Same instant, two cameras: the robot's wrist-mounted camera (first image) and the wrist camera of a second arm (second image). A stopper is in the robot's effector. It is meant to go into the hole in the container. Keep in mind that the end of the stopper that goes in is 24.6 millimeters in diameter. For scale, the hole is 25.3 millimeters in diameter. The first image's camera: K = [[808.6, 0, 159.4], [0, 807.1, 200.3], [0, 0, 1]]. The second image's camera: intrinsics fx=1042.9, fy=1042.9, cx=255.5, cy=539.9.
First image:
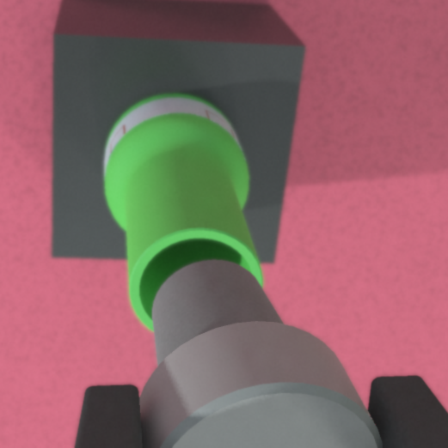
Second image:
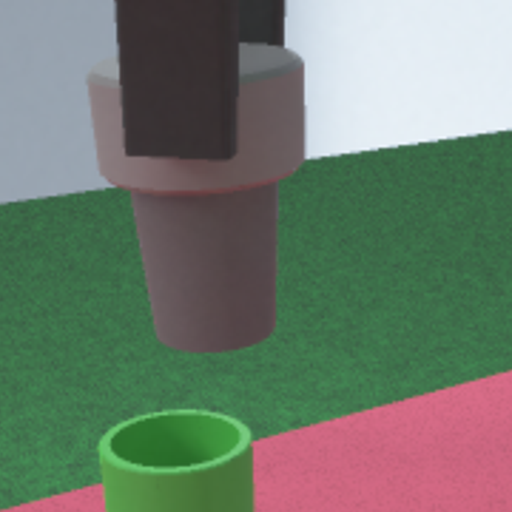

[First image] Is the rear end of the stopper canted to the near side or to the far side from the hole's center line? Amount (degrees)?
far side, 1°
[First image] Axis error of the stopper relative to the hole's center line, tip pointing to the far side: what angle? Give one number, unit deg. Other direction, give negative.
-1
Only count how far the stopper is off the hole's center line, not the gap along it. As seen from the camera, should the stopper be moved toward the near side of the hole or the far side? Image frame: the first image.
far
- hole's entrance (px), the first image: (196, 288)
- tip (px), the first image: (208, 309)
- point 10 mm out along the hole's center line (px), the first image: (201, 314)
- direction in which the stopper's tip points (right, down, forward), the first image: [-0.13, -0.43, 0.89]
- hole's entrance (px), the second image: (175, 439)
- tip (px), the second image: (215, 328)
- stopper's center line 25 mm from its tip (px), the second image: (204, 188)
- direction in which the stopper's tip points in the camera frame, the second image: [0.05, 0.83, 0.56]
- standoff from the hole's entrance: 22.3 mm
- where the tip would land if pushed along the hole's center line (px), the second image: (222, 440)
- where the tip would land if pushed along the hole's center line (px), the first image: (197, 252)
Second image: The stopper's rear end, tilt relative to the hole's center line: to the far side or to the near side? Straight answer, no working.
near side
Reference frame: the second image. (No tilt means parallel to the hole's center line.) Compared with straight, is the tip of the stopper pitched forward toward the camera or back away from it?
The tip is pitched back away from the camera.
